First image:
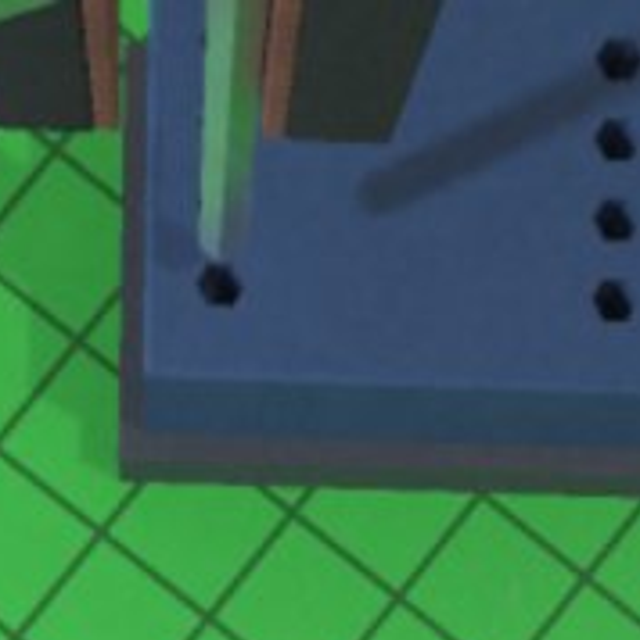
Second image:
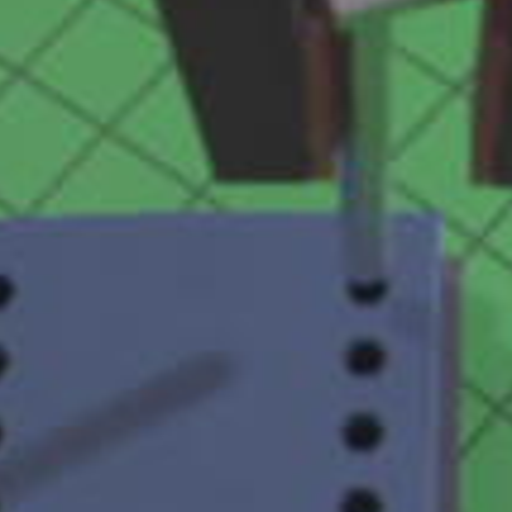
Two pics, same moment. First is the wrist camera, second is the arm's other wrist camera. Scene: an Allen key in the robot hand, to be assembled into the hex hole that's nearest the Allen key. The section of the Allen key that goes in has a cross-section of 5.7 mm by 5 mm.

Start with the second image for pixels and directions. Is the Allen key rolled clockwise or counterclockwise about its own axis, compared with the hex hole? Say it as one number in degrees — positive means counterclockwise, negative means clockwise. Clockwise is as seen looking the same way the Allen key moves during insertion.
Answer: 20

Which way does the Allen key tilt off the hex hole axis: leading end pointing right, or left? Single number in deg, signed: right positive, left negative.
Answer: -1

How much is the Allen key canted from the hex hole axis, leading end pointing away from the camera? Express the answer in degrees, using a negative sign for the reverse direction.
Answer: 0
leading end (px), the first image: (223, 239)
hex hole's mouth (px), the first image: (220, 284)
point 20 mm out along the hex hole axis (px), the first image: (227, 212)
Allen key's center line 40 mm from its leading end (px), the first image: (236, 53)
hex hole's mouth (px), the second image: (367, 286)
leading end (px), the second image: (366, 264)
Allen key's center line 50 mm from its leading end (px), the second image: (361, 61)
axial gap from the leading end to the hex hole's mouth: 10 mm
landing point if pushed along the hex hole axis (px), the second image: (367, 294)
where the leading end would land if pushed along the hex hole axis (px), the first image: (219, 274)
